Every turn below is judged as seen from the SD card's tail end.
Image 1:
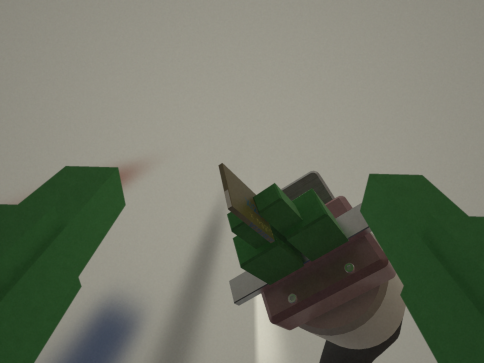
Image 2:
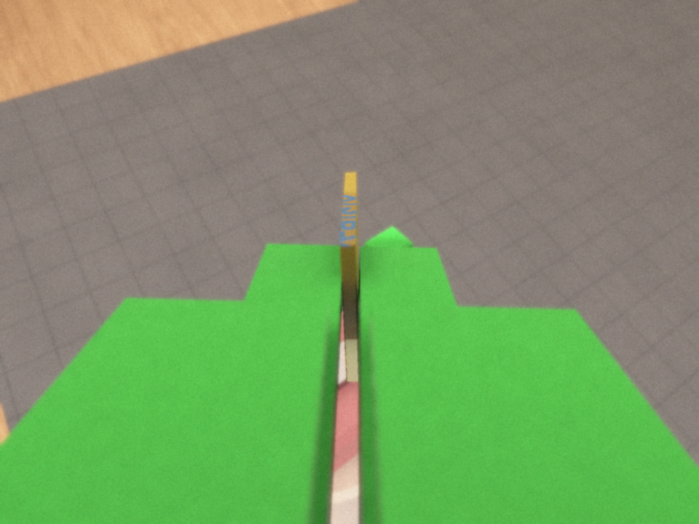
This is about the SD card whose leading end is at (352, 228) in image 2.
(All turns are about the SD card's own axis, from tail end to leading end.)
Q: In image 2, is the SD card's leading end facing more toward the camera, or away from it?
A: Away
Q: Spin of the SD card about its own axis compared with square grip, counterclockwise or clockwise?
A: Counterclockwise
